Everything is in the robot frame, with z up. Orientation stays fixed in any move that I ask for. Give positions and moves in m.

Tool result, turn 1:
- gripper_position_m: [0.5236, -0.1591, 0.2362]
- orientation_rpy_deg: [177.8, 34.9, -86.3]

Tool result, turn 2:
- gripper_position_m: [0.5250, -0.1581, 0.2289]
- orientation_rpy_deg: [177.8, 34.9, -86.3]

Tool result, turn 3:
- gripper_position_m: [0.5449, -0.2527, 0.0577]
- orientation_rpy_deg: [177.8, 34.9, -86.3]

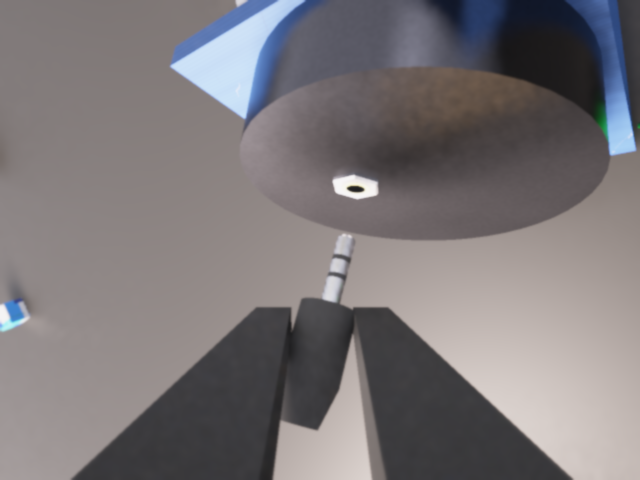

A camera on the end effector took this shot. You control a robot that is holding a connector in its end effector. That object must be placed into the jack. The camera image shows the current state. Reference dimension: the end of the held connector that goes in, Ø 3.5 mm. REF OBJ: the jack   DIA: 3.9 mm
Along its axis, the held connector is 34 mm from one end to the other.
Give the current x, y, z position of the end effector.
[0.5449, -0.2527, 0.0577]
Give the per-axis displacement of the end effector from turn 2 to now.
[0.0199, -0.0946, -0.1712]
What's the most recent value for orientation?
[177.8, 34.9, -86.3]
